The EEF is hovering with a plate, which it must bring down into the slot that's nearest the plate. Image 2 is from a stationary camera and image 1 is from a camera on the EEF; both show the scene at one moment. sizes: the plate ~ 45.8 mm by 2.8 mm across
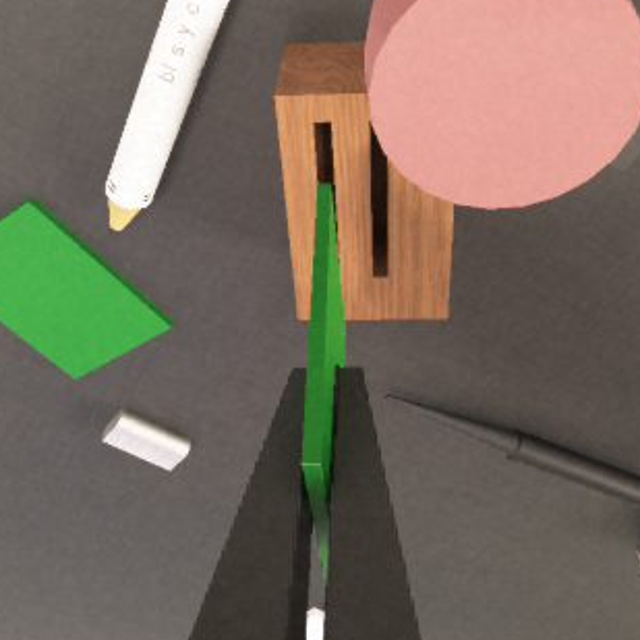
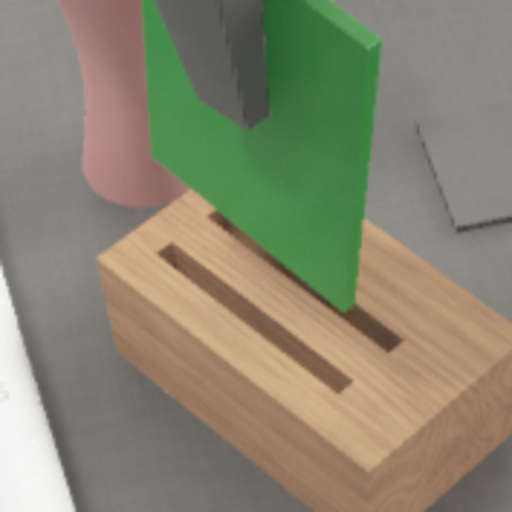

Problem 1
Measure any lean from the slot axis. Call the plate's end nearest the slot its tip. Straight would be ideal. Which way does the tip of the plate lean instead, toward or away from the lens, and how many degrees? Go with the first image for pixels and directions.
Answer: Toward the lens, 6°

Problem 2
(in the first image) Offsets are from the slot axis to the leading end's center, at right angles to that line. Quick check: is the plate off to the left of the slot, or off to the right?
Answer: It's off to the right.

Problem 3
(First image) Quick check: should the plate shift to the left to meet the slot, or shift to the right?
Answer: It should shift to the left.

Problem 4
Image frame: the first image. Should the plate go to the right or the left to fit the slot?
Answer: It should go to the left.
